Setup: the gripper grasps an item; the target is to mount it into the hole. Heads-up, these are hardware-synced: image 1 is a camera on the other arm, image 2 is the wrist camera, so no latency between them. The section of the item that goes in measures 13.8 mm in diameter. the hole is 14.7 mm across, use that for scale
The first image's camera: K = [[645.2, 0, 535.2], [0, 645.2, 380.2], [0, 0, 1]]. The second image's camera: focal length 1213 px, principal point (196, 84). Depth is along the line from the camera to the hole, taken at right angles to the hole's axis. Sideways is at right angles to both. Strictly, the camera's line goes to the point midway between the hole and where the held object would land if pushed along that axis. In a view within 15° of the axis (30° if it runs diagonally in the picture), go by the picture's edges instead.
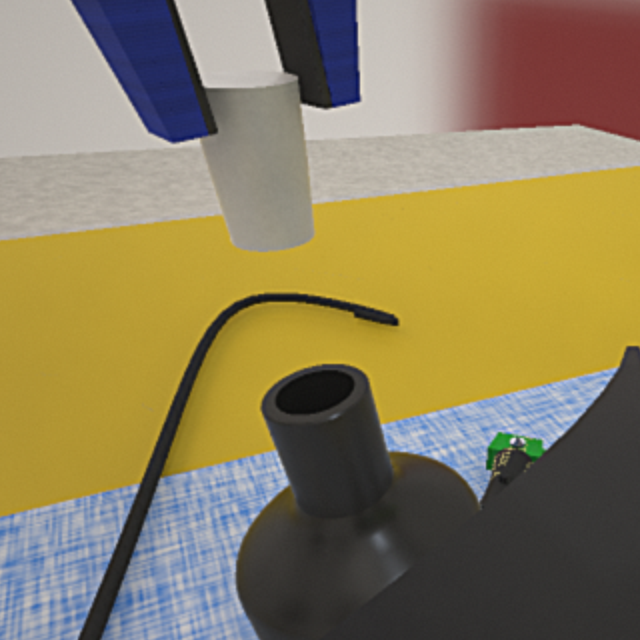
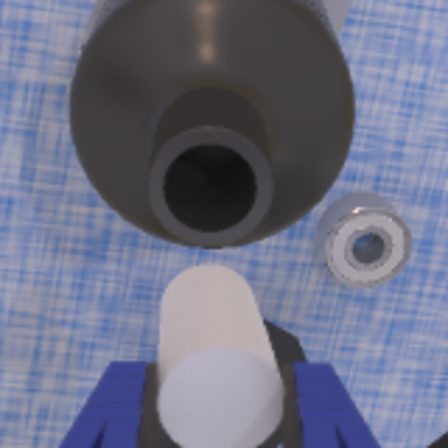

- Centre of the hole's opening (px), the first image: (315, 391)
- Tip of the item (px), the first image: (273, 236)
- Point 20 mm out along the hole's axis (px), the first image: (283, 295)
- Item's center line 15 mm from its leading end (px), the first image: (253, 135)
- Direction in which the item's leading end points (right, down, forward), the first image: [-0.03, 0.83, 0.55]
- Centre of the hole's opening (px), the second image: (210, 188)
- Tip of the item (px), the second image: (207, 305)
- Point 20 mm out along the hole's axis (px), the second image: (208, 238)
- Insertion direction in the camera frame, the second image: [0.02, -0.27, 0.96]
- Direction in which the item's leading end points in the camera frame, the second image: [-0.06, -0.32, 0.94]
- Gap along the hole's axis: 31.8 mm
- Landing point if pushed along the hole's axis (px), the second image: (209, 216)
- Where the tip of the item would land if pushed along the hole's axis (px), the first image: (326, 401)

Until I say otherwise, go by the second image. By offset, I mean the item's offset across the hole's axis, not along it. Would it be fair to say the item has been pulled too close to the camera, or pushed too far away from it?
pushed

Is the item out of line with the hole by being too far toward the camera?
No

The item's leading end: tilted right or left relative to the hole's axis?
Left

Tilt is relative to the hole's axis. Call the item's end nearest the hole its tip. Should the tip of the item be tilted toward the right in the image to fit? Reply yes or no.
yes

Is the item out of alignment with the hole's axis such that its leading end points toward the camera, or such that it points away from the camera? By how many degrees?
3 degrees toward

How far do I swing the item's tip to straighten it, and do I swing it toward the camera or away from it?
3°, away from the camera

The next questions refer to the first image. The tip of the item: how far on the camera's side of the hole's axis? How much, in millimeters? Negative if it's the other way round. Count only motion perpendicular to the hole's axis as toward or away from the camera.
4.5

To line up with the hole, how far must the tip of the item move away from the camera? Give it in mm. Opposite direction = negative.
4.5
